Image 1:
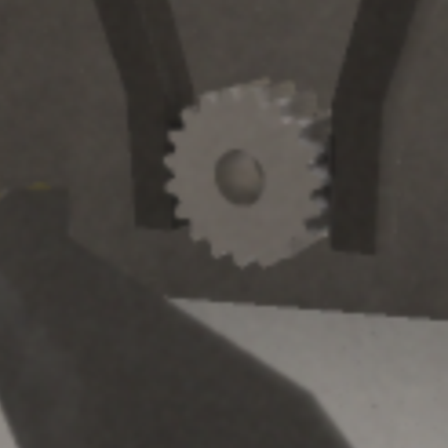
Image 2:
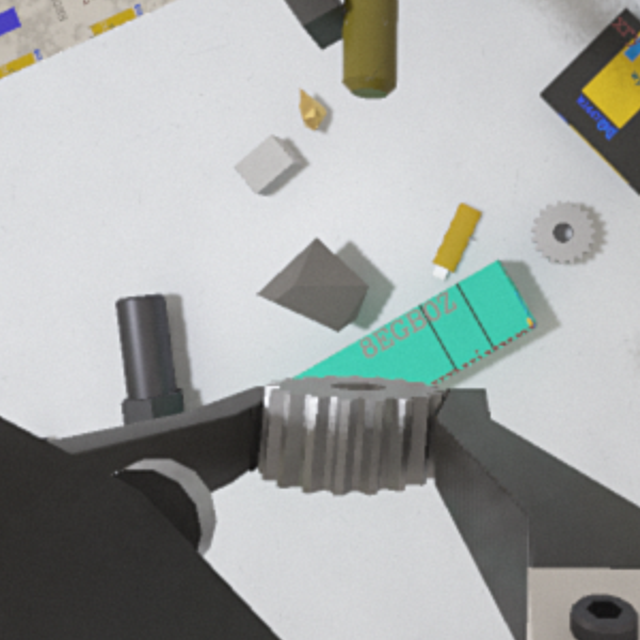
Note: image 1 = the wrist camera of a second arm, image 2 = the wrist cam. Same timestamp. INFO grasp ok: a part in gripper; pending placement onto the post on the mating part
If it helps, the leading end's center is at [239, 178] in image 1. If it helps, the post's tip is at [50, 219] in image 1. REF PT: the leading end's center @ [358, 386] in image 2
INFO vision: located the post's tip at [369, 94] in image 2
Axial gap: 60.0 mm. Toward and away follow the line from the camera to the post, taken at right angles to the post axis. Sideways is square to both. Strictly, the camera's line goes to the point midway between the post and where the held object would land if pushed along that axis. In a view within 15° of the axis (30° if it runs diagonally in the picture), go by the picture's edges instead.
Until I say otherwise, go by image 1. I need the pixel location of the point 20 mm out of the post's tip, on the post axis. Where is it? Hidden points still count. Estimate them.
[122, 196]
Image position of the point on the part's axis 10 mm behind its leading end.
[262, 168]
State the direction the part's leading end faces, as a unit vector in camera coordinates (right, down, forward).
[-0.55, 0.05, -0.83]
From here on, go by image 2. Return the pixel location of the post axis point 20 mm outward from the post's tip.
[367, 191]
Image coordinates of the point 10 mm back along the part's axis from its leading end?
[354, 435]
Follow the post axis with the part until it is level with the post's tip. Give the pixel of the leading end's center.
[364, 98]
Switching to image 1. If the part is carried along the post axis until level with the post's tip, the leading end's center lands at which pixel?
[60, 242]
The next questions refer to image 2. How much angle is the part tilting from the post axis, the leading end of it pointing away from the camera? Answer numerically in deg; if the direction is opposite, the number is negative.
+2
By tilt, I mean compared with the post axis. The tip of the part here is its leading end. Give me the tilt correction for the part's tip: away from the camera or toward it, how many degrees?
Toward the camera, 2°
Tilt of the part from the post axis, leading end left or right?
Right
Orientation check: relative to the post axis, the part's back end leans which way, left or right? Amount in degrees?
4° left
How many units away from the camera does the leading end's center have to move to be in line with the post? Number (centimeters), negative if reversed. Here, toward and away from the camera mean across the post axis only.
-0.36
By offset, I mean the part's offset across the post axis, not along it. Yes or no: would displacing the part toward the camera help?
Yes
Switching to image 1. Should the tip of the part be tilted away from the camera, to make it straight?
No
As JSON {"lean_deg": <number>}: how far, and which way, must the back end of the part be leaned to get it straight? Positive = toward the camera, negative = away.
{"lean_deg": -4}
